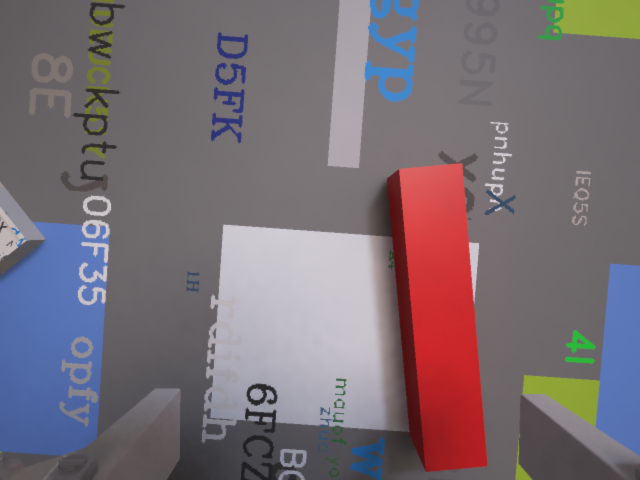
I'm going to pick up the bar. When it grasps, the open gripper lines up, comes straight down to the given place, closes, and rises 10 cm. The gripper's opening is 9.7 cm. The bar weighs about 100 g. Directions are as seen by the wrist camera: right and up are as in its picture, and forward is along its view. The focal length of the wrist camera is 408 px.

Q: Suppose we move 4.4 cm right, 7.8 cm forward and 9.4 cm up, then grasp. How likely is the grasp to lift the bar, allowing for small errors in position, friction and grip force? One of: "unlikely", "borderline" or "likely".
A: borderline
